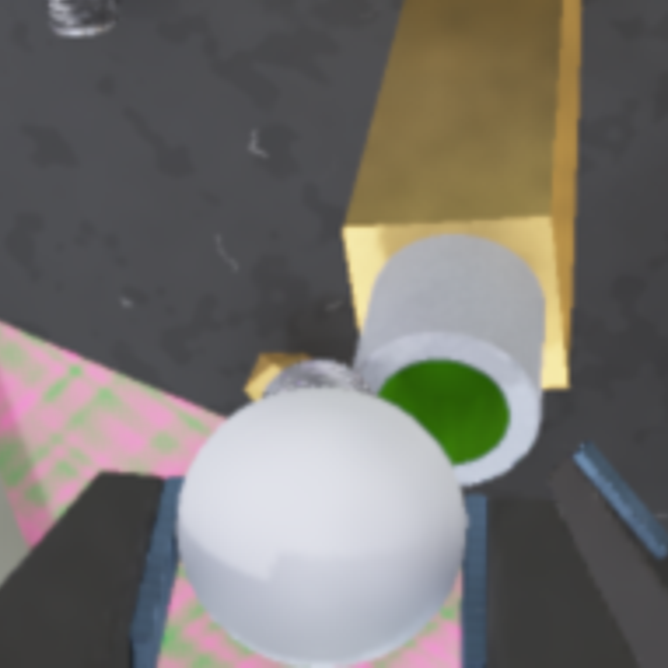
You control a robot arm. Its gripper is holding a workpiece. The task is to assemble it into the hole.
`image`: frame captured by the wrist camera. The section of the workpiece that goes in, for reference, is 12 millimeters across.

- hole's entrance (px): (442, 413)
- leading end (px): (317, 413)
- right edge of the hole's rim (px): (509, 425)
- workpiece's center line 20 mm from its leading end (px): (320, 496)
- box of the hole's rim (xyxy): [374, 358, 510, 466]
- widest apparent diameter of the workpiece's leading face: 119 px
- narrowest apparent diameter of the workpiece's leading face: 107 px
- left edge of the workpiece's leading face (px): (259, 403)
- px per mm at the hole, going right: 10.3
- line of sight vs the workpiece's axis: 22°
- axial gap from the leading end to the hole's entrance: 0.17 cm
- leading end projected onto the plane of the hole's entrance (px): (320, 403)
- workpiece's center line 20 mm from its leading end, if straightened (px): (285, 542)

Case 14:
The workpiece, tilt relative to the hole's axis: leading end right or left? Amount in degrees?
7° left

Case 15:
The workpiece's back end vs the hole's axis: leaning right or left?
right

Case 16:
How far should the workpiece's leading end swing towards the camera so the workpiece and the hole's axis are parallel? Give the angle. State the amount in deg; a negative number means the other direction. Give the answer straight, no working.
+16

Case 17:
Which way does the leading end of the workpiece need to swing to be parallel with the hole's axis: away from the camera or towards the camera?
towards
